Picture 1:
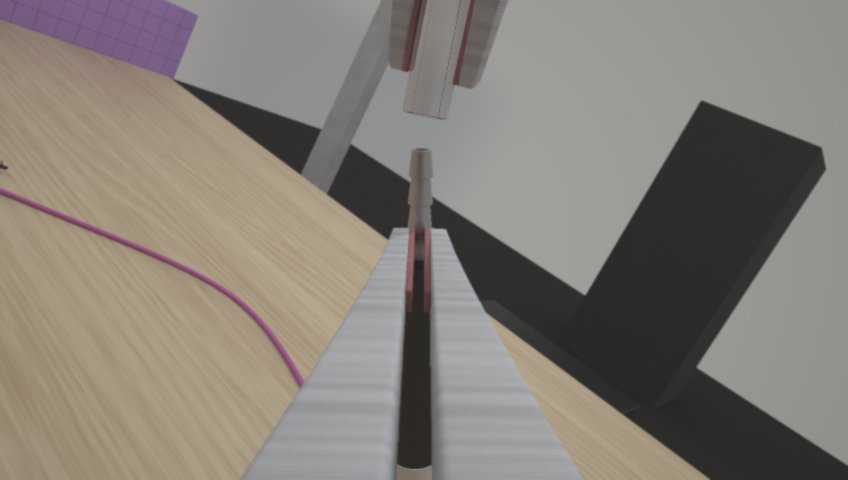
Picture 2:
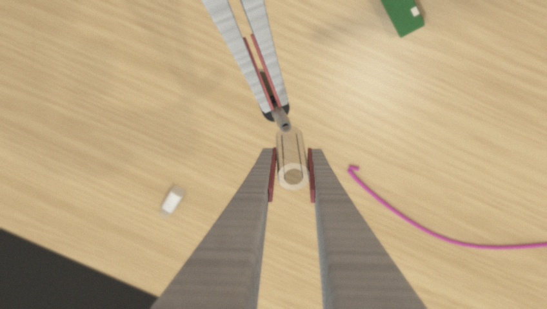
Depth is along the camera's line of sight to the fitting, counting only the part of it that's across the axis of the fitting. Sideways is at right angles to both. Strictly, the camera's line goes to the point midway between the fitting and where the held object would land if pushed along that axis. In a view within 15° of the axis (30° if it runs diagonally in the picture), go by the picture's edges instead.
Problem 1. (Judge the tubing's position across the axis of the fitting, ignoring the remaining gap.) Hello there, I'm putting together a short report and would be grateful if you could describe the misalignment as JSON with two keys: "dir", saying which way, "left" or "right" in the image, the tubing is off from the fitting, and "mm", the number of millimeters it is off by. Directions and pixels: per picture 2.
{"dir": "left", "mm": 0.8}
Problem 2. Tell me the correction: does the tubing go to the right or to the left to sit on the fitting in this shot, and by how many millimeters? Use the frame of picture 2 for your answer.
To the right, 0.8 millimeters
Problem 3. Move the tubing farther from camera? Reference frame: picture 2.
No
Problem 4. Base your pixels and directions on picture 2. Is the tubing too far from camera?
Yes
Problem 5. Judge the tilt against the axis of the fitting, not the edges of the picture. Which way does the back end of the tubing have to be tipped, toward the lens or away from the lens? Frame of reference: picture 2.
Toward the lens
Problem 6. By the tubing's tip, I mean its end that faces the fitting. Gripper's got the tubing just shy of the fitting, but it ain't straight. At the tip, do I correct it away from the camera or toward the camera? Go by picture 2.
Away
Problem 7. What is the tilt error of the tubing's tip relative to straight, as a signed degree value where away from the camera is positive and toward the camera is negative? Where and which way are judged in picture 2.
-3°
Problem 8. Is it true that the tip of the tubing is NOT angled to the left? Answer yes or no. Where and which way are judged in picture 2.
yes
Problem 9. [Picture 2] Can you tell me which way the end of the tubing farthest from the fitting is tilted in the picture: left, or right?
Left
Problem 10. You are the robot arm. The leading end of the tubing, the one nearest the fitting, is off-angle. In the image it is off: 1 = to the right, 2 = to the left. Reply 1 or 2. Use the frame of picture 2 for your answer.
1
